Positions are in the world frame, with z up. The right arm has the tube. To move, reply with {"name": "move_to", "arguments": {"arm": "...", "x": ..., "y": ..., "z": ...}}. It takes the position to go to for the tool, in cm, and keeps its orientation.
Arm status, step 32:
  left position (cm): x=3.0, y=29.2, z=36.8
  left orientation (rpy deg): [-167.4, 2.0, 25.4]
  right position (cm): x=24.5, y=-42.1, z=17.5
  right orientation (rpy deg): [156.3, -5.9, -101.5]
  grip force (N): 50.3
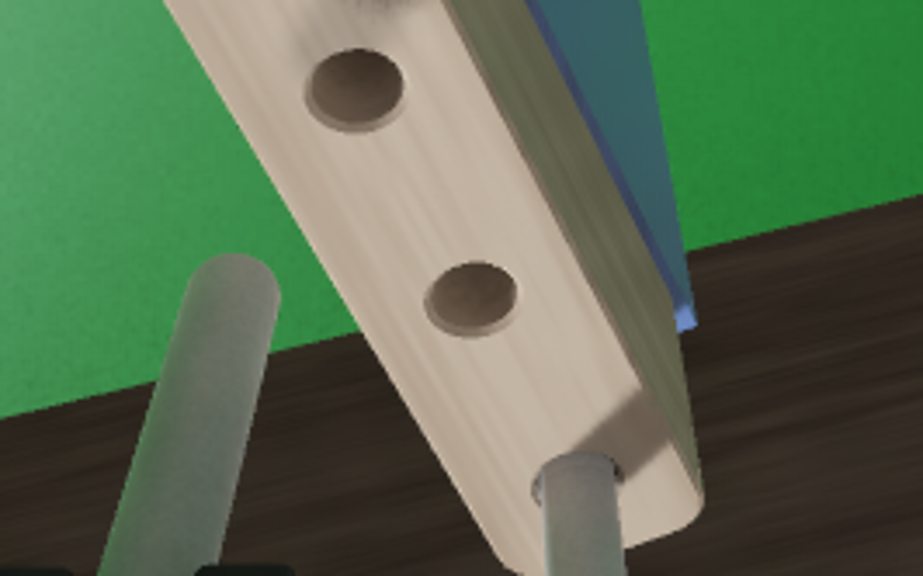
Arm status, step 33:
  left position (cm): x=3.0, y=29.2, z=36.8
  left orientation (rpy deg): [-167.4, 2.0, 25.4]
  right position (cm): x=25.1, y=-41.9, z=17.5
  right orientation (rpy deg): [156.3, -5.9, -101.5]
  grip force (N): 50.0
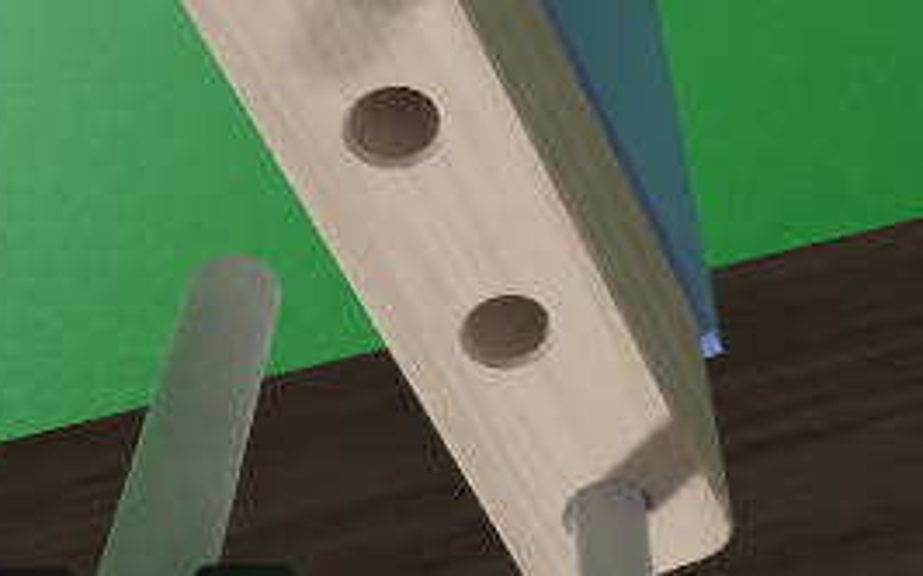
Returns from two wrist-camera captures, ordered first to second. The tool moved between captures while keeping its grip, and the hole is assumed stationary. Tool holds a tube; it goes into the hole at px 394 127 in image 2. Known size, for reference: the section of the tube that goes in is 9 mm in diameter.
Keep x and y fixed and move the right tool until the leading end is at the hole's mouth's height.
{"name": "move_to", "arguments": {"arm": "right", "x": 25.1, "y": -41.9, "z": 15.6}}

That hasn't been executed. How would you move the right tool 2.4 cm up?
{"name": "move_to", "arguments": {"arm": "right", "x": 25.1, "y": -41.9, "z": 19.9}}

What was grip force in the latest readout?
50.0 N
